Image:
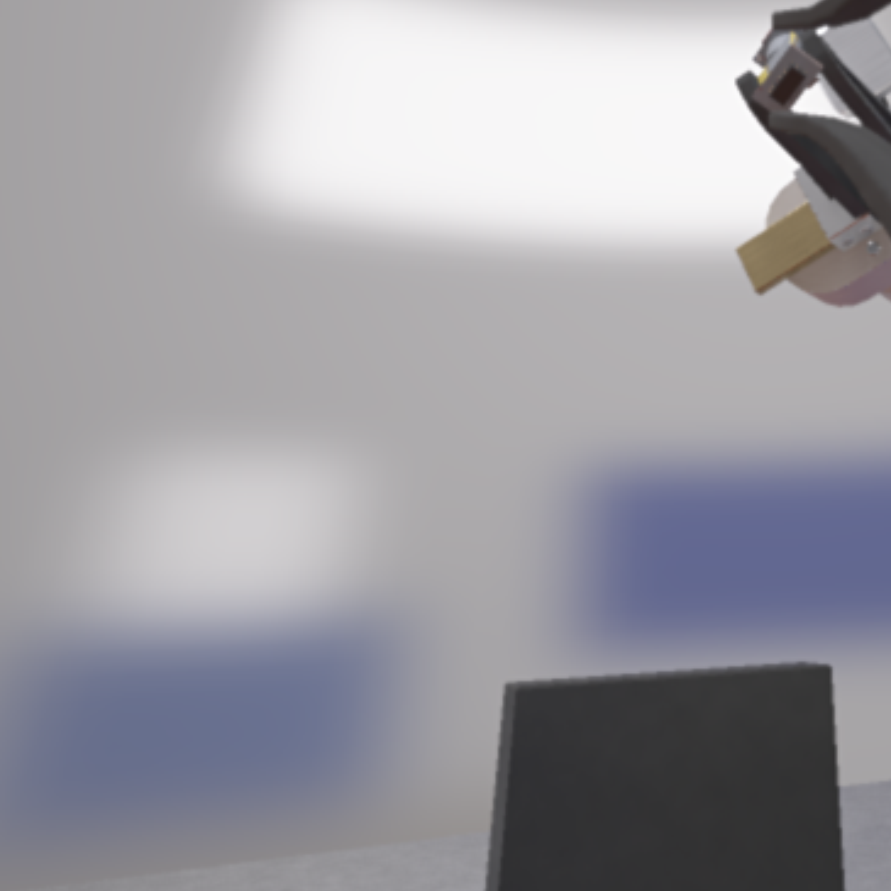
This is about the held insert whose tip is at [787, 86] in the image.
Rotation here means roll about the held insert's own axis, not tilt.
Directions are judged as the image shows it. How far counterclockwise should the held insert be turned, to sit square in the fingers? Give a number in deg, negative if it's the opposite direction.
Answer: -19
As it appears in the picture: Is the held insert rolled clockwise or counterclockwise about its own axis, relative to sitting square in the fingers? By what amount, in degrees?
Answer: Counterclockwise, 19°
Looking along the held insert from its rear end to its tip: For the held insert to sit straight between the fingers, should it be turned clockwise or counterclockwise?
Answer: Counterclockwise
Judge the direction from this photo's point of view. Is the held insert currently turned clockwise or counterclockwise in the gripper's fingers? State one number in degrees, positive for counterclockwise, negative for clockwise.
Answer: +19
